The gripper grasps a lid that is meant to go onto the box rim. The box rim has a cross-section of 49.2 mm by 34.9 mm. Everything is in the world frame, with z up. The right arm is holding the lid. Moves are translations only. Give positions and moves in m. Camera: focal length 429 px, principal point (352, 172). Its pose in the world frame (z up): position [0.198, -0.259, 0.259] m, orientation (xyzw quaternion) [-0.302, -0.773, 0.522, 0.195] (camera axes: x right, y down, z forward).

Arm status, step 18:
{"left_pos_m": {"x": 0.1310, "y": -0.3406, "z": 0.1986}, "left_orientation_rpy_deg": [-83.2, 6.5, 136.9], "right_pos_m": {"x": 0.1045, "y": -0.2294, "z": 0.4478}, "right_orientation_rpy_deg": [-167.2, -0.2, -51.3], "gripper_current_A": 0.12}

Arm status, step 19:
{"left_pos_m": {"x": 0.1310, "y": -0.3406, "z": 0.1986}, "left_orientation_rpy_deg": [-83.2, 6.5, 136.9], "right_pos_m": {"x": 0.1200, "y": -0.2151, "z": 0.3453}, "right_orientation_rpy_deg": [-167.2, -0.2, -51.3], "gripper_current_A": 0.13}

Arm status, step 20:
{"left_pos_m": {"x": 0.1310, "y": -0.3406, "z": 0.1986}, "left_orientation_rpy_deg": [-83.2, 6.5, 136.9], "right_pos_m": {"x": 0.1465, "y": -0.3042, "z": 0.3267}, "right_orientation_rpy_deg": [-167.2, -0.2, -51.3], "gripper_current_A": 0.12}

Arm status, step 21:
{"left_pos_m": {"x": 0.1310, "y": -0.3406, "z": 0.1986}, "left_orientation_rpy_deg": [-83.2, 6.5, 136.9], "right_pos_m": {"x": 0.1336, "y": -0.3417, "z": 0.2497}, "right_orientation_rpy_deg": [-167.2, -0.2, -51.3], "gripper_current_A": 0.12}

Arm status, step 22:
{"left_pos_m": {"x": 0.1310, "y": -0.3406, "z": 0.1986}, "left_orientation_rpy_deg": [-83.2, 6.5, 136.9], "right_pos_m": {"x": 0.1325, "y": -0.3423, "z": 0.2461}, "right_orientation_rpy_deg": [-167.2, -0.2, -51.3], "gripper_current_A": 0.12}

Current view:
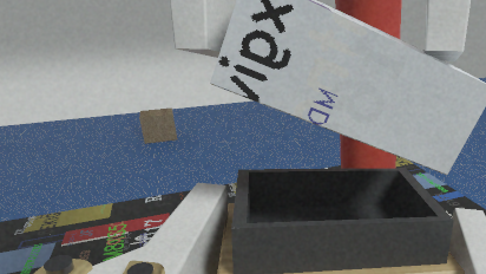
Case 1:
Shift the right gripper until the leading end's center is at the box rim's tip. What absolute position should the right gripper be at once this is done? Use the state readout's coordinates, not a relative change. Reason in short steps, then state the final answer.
Now at {"x": 0.1325, "y": -0.3423, "z": 0.2461}
Move by {"x": 0.0022, "y": 0.0037, "z": -0.0208}
x: 0.1325 + 0.0022 = 0.1347
y: -0.3423 + 0.0037 = -0.3386
z: 0.2461 - 0.0208 = 0.2253
So: {"x": 0.1347, "y": -0.3386, "z": 0.2253}
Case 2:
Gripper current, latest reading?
0.12 A
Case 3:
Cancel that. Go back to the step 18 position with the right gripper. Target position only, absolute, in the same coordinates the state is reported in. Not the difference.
{"x": 0.1045, "y": -0.2294, "z": 0.4478}
